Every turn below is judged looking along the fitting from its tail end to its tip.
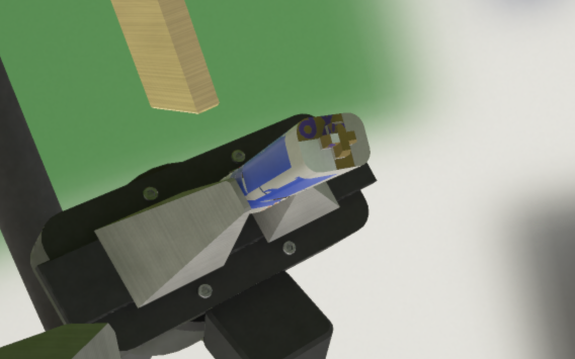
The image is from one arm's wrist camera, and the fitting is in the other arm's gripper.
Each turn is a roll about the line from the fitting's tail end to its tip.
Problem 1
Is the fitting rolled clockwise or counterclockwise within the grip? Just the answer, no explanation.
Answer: Counterclockwise

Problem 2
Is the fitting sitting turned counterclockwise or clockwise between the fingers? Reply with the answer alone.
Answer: Counterclockwise

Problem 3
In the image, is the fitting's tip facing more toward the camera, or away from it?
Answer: Toward
